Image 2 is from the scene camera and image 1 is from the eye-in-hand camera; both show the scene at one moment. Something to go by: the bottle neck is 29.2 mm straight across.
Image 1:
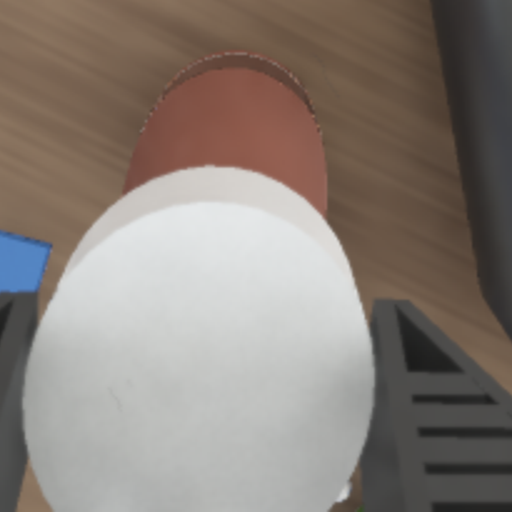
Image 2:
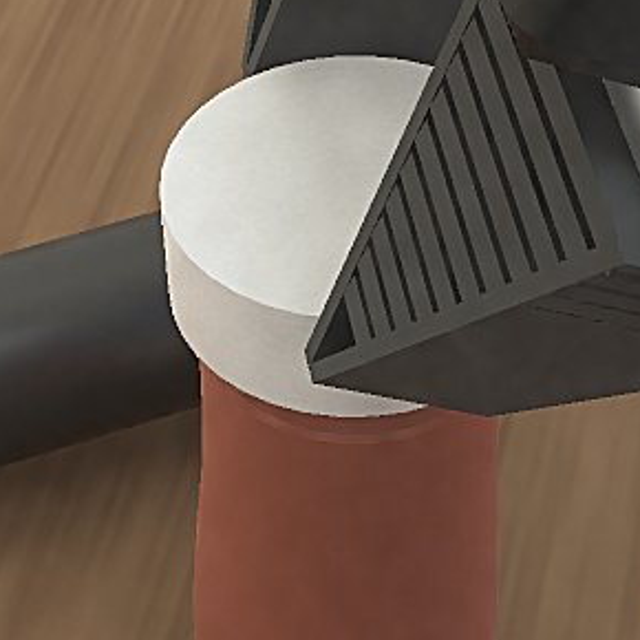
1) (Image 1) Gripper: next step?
It's lined up and straight, so slide it straight on.
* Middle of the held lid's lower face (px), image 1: (206, 326)
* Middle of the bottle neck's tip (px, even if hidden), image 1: (212, 302)
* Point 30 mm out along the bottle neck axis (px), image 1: (190, 467)
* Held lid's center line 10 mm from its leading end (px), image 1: (203, 373)
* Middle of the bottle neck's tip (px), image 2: (353, 320)
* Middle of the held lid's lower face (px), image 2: (354, 280)
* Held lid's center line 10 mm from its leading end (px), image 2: (354, 200)
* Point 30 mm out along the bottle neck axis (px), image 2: (360, 80)
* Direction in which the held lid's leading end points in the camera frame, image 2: [0.02, 0.71, 0.71]
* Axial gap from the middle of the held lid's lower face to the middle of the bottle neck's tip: 5.8 mm
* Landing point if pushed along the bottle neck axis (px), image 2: (353, 322)
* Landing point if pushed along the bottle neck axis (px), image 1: (210, 302)
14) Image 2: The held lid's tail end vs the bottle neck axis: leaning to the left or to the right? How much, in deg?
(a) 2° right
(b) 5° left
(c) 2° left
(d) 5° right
c
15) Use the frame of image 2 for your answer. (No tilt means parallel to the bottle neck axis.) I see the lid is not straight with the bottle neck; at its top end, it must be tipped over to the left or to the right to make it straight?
It must be tipped to the right.
